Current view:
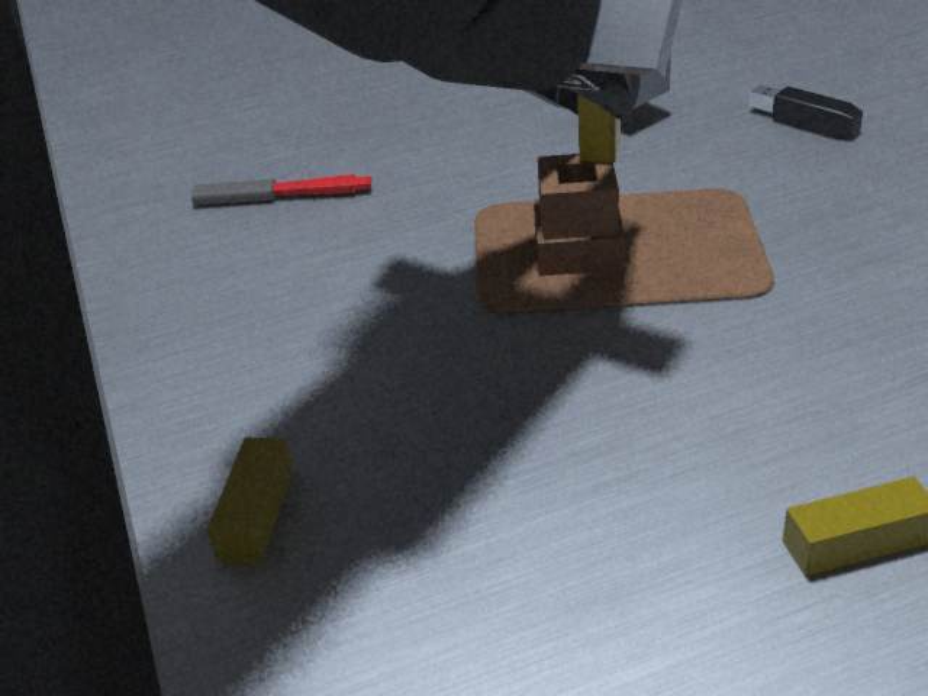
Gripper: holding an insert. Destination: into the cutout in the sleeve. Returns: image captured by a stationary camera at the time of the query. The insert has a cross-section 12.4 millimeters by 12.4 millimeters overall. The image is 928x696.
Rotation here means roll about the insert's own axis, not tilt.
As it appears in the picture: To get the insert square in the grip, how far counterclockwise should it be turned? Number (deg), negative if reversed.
-17
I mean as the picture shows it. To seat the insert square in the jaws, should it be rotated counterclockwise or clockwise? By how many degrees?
17° clockwise
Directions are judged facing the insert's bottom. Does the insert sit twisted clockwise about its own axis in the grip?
Yes
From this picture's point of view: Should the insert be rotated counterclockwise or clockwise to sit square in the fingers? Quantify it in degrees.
17° clockwise
